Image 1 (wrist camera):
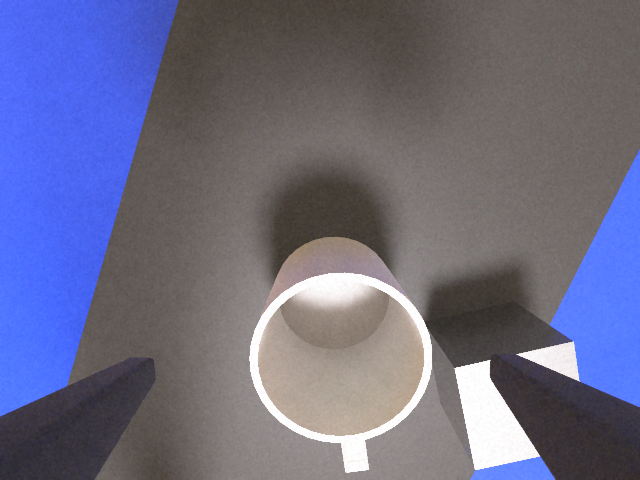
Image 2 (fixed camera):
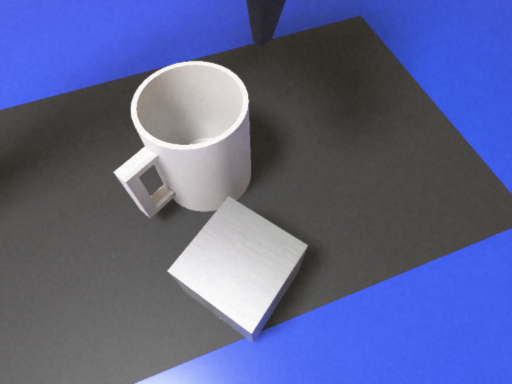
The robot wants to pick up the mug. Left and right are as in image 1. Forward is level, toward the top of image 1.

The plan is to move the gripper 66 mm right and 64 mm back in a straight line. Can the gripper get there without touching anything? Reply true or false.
true
